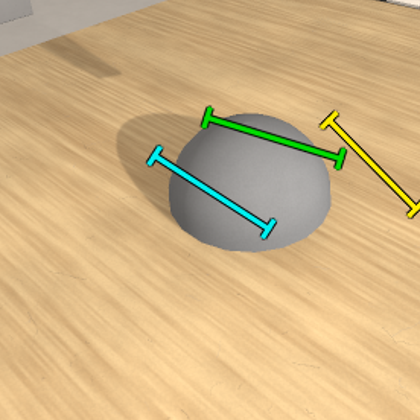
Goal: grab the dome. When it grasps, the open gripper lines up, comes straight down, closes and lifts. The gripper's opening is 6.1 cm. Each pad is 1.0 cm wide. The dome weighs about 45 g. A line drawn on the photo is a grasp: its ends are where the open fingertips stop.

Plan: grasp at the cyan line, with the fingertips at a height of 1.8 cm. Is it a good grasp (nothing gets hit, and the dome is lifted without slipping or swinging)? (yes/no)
no
